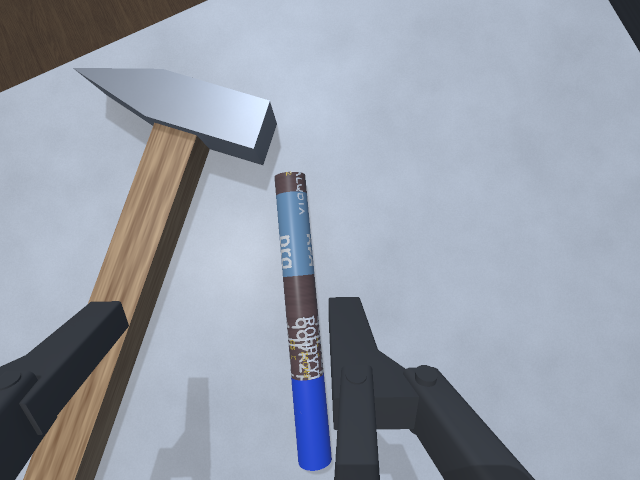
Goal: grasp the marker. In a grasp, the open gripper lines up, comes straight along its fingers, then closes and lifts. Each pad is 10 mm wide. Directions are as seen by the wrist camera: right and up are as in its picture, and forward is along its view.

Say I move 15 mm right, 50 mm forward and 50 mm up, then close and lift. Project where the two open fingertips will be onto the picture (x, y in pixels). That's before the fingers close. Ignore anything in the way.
[220, 183] and [357, 181]

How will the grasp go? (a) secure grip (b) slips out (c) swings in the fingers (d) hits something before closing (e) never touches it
e

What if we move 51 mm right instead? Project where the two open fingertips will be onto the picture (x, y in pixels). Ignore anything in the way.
[285, 314] and [489, 310]

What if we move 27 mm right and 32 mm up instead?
[209, 212] and [412, 208]
